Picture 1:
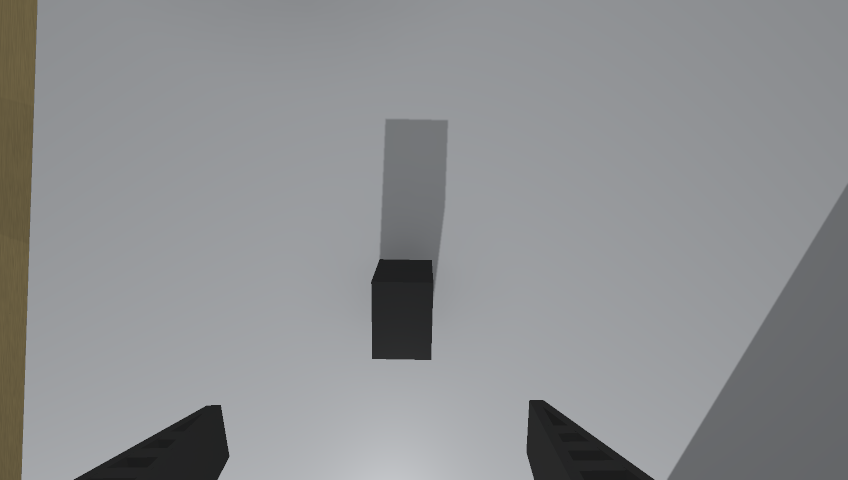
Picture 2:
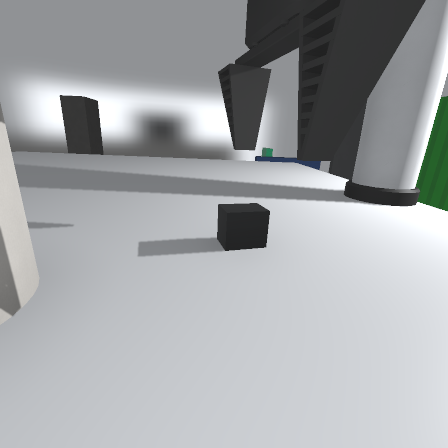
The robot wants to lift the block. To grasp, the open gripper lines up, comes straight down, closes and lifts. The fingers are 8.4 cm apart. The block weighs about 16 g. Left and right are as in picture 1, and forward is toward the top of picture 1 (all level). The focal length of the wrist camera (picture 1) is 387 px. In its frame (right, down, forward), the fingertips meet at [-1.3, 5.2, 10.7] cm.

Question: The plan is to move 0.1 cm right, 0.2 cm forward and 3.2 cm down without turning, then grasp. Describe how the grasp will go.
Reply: The fingers miss it, and close on air.

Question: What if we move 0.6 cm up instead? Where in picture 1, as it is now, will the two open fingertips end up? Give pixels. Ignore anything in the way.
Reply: [214, 447] and [533, 442]

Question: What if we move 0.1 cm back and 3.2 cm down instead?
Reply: [270, 369] and [503, 366]
